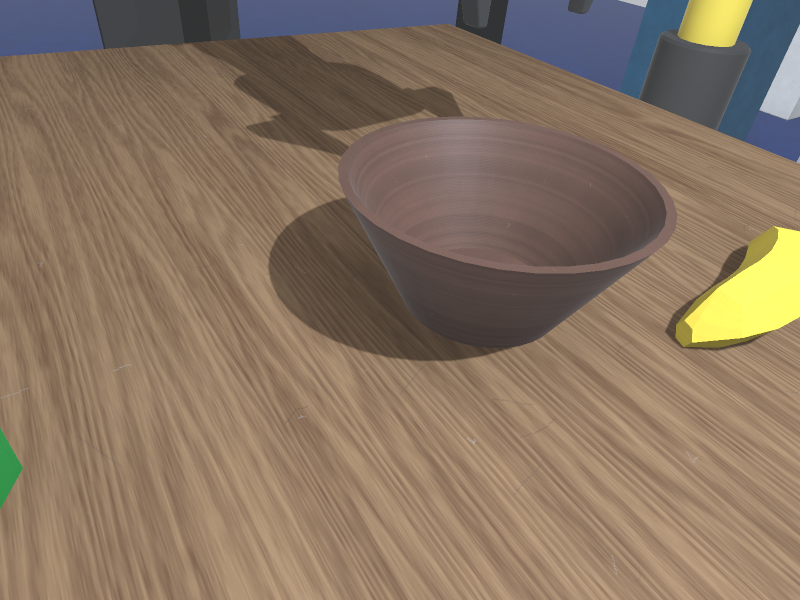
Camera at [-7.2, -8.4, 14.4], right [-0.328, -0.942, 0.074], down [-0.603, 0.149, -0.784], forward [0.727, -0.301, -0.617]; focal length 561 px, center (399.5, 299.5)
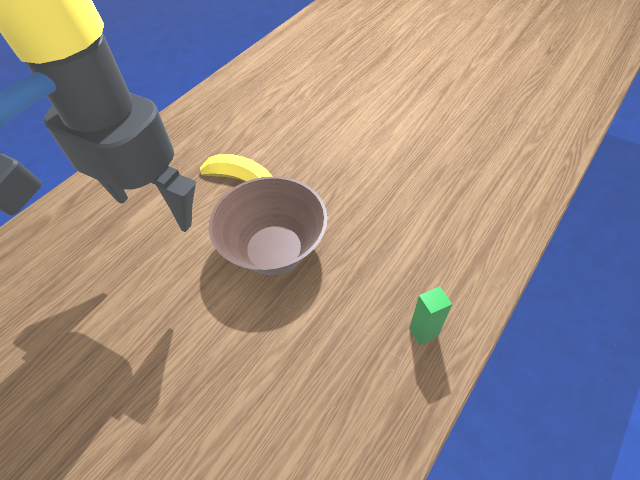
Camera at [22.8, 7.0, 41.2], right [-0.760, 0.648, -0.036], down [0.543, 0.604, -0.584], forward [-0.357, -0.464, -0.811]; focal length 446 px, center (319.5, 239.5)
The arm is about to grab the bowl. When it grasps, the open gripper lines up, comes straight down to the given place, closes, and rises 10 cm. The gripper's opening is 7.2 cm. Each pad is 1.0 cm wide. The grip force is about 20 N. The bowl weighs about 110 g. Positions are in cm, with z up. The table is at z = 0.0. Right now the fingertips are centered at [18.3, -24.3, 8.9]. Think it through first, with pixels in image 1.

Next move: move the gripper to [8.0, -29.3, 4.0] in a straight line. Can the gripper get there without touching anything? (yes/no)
Path of the gripper's tip: [530, 18] to [728, 203]
Height above the table: 8.9 cm to 4.0 cm
After 8.7 cm, a finger hits the bowl at [627, 164].
Answer: no
